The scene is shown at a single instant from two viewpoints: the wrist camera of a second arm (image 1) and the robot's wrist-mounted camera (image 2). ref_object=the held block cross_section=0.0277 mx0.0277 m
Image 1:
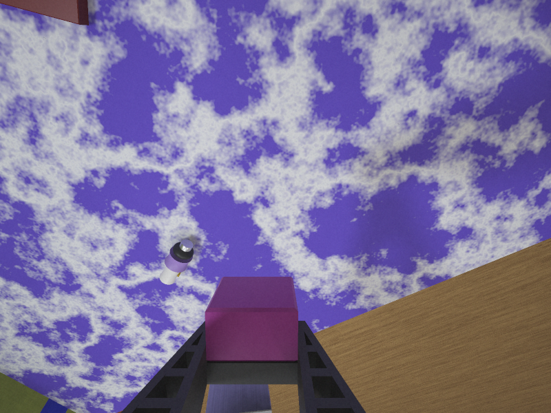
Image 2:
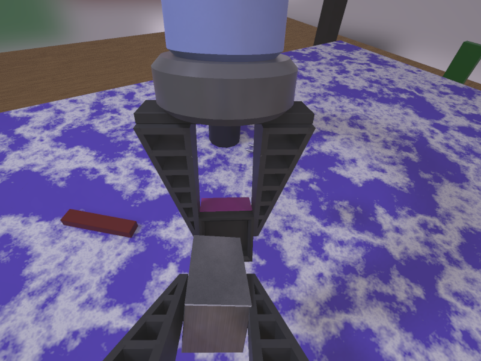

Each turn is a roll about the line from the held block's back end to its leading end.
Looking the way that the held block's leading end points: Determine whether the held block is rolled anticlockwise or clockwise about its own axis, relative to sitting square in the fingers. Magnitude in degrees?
clockwise, 6.8°

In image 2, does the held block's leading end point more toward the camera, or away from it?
away

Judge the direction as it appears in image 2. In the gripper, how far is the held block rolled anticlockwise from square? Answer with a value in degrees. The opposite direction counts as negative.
-6.8
